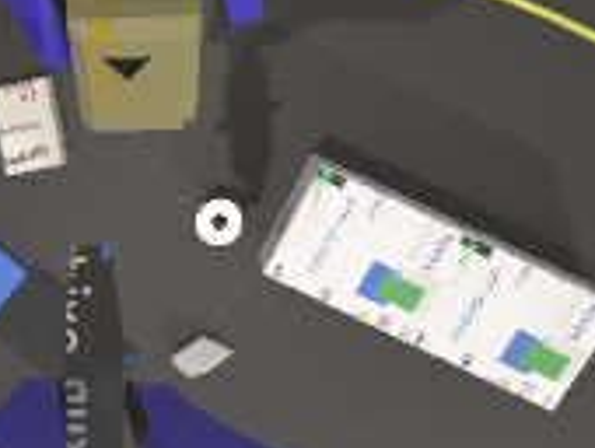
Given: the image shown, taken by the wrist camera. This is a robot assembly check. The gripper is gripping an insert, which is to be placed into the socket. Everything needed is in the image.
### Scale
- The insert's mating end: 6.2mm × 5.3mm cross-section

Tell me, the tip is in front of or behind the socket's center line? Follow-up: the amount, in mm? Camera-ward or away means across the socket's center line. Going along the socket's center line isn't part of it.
behind, 4.0 mm
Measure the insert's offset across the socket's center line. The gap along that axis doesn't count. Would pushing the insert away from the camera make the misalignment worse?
Yes
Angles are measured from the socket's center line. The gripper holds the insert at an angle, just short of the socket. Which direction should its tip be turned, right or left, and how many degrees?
Right, 2.7 degrees
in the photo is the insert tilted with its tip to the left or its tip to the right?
left
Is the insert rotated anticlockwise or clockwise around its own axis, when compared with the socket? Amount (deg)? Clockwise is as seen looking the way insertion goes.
Hard to tell from this view: somewhere between 35.0° clockwise and 3.0° anticlockwise. I'd look again from closer, or from another side.
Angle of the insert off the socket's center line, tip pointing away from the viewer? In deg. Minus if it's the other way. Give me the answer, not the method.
-5.4
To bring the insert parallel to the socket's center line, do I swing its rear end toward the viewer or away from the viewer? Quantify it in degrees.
toward, 5.4°
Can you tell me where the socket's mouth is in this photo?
(126, 65)
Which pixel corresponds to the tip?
(92, 248)
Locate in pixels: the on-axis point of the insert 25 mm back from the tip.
(96, 413)
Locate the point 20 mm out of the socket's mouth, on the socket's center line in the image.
(123, 187)
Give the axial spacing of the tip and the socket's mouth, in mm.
28.2 mm
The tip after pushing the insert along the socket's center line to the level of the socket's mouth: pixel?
(97, 79)
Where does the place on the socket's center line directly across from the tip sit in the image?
(122, 239)
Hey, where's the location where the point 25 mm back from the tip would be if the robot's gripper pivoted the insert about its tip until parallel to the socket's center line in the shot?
(87, 410)
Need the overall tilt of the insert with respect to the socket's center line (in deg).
6.1°
